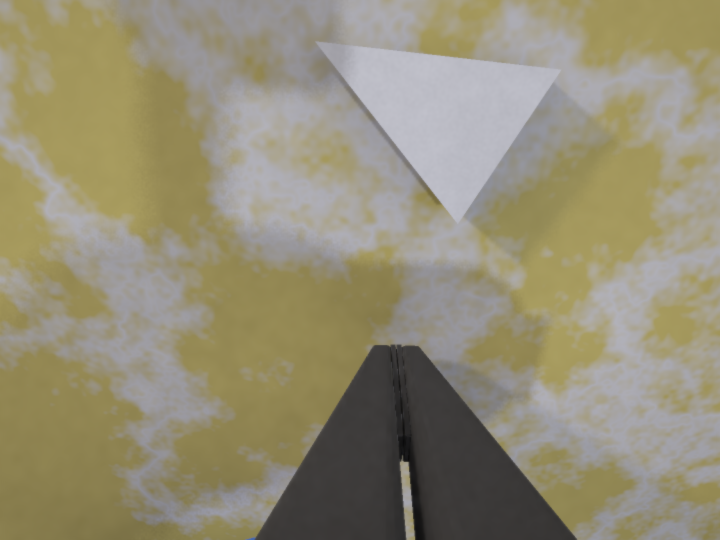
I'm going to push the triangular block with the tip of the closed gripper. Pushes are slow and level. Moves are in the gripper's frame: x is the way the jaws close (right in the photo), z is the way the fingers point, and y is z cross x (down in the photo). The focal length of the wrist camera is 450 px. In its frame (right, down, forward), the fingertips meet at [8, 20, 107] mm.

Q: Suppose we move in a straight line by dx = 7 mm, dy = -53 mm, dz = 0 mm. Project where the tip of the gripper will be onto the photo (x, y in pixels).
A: [444, 125]

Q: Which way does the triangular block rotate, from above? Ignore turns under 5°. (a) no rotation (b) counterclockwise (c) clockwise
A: b

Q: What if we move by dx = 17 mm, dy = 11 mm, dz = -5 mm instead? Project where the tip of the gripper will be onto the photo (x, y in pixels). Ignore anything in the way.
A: [466, 410]

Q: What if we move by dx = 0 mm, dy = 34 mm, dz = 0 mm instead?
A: [389, 456]
